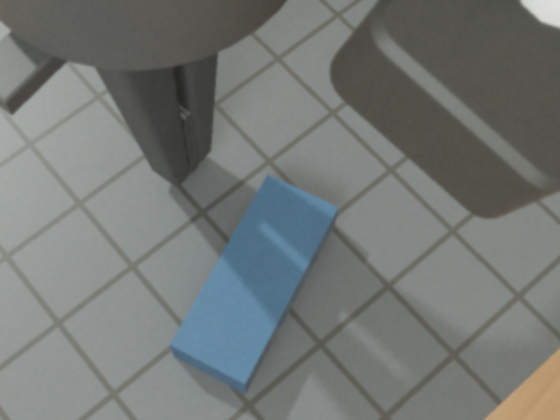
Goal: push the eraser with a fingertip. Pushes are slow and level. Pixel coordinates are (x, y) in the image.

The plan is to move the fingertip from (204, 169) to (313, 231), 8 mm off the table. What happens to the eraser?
It slides, and turns clockwise by about 40° (seen from above).

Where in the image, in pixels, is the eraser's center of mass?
(256, 281)

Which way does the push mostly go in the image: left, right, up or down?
right
